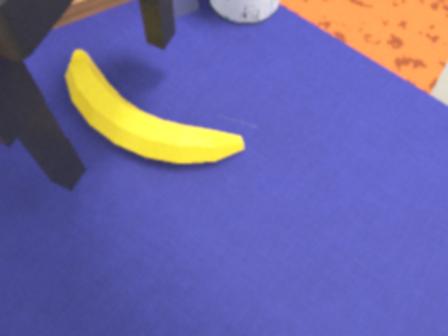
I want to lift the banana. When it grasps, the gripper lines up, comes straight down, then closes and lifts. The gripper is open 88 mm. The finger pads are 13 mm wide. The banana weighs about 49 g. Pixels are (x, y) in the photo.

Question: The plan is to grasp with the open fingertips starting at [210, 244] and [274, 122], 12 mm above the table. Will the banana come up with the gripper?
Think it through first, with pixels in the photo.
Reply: Way in: clear.
Between the pads: nothing. They close 10 mm to the side of it.
Answer: No.
